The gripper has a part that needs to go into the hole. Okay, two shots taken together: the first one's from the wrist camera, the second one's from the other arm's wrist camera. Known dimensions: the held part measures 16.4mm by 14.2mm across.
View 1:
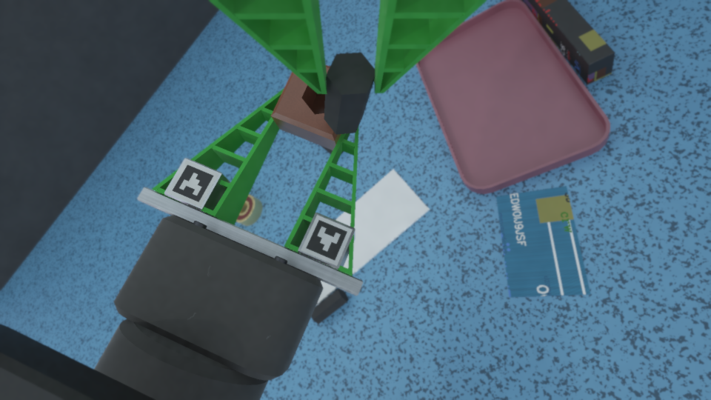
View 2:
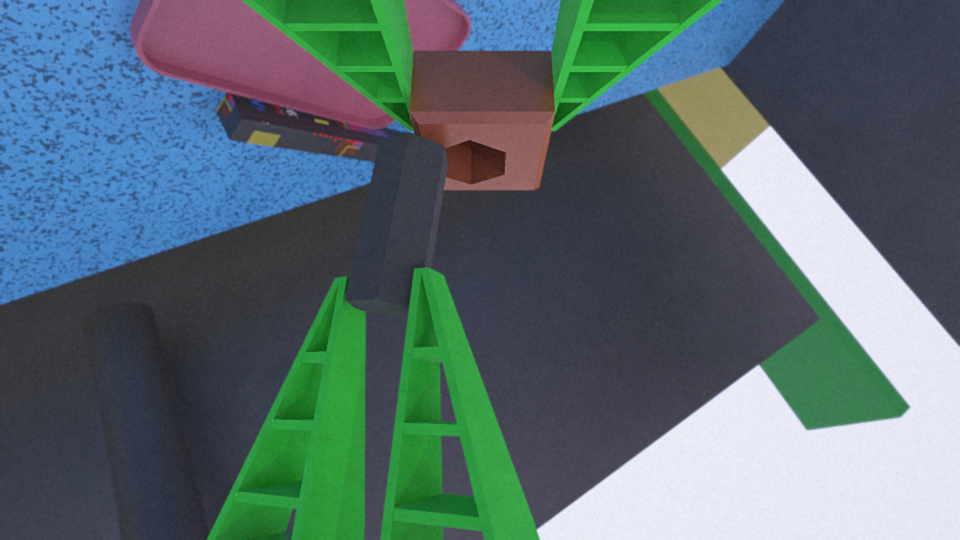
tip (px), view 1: (343, 117)
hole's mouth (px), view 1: (323, 94)
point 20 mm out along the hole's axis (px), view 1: (317, 70)
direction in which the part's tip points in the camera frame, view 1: [-0.11, 0.18, 0.98]
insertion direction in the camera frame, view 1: [0.03, 0.17, 0.98]
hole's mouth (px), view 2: (470, 164)
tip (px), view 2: (414, 152)
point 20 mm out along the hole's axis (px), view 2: (469, 241)
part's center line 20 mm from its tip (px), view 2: (399, 236)
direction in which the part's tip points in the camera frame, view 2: [0.12, -0.95, 0.30]
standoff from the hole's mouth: 1 mm
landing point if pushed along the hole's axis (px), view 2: (415, 147)
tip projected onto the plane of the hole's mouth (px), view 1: (343, 118)
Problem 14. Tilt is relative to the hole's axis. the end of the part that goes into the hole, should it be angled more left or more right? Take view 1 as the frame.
right
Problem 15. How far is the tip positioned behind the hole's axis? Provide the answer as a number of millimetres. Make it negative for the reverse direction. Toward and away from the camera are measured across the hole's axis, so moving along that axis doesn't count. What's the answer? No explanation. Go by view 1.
-13
